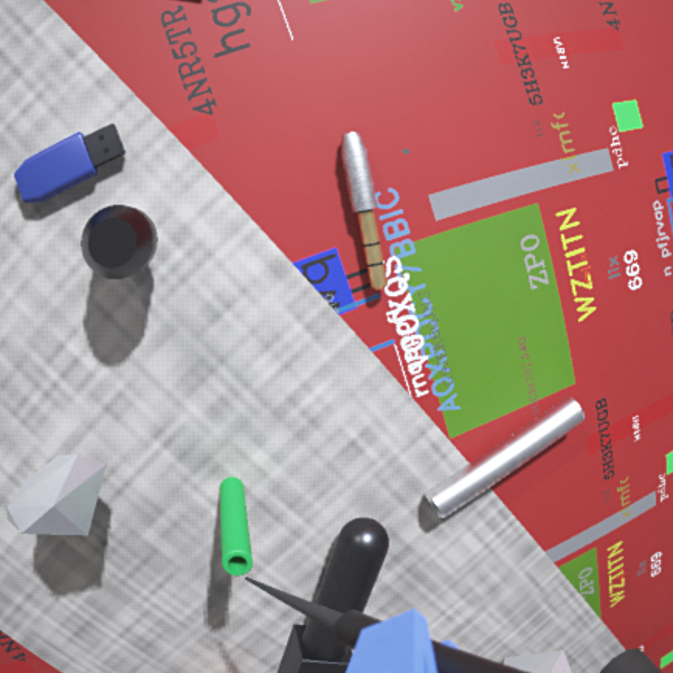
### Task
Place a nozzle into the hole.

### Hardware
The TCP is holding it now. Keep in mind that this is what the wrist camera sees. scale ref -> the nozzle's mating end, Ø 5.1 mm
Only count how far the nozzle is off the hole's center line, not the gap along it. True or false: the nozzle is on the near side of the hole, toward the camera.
True
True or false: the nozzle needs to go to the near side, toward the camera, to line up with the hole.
False
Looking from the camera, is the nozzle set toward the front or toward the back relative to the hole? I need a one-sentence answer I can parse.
It is set toward the front.
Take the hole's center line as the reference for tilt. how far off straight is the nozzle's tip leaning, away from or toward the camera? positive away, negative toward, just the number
+19.2°
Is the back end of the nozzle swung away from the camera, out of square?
No
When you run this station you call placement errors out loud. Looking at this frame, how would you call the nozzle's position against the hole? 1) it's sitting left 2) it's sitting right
2
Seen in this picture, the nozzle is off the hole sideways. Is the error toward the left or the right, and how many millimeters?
Toward the right, 2 mm
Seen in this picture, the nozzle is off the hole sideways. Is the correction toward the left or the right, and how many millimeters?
Toward the left, 2 mm
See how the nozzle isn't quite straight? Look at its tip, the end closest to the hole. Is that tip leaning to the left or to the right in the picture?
Left
